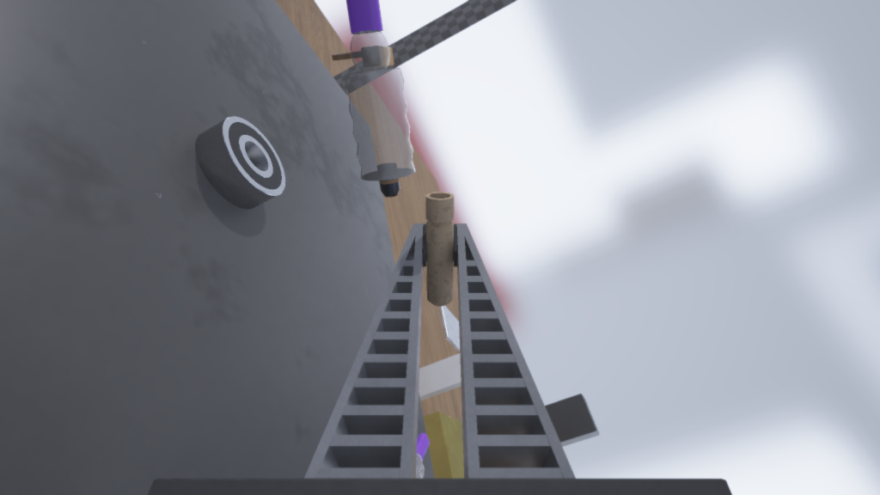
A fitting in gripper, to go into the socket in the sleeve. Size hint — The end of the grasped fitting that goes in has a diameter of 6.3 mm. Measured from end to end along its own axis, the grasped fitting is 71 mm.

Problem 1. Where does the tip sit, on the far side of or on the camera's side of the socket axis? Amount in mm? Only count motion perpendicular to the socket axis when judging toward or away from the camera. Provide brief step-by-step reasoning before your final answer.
Tip at [391, 195], socket at [439, 195]
Gap along the axis ≈ 1.8 mm
Pushed straight in, it lands at [391, 200]
Its miss has a component of 4.4 px towards the camera
Scale that way ≈ 0.84 px/mm
Offset = 4.4 / 0.84 = 5.2 mm
Answer: 5.2 mm to the camera's side
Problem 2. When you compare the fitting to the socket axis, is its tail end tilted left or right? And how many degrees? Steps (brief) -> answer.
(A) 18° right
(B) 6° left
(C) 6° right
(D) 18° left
Tip at [391, 195]
50 mm back along its center line: [366, 24]
If it were straight, that would be at [383, 22]
The difference has a component of 18.1 px left
At about 3.57 px/mm, that's 18.1 / 3.57 = 5.1 mm
Its tail end leans asin(5.1 / 50) = 6° that way, so its tip points right
Answer: B
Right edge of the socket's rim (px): [450, 195]
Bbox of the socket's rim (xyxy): [429, 192, 450, 198]
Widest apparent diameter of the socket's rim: 21 px
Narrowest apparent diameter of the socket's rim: 6 px
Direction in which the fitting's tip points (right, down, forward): [0.10, 0.93, 0.36]
